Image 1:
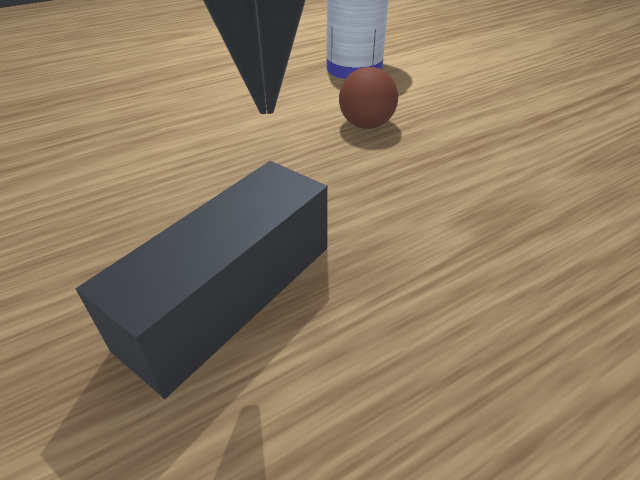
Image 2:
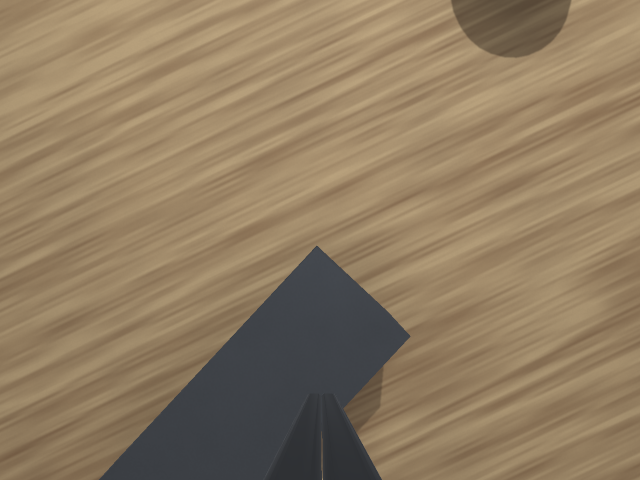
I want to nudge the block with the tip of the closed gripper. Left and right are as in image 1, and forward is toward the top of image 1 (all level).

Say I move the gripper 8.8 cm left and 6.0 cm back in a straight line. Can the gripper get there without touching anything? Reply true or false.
true
